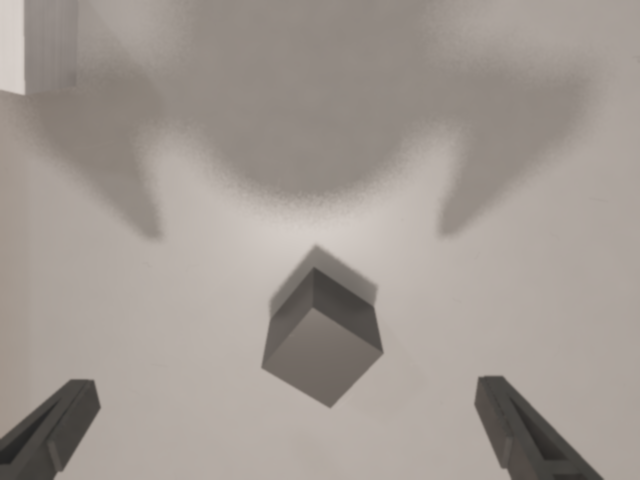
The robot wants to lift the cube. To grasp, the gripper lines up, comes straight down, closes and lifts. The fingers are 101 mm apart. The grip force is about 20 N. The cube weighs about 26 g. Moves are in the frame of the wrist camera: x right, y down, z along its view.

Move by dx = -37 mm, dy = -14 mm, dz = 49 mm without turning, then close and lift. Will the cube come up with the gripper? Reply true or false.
false

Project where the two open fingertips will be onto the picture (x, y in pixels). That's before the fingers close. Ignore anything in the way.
(61, 311) and (331, 309)

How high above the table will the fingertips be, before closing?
15 mm

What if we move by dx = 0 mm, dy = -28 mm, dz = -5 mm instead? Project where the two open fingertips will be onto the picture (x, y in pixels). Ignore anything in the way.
(88, 290) and (482, 287)

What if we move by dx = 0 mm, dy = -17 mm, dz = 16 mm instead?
(124, 320) and (457, 317)

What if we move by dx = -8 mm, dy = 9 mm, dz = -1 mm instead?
(66, 428) and (447, 425)
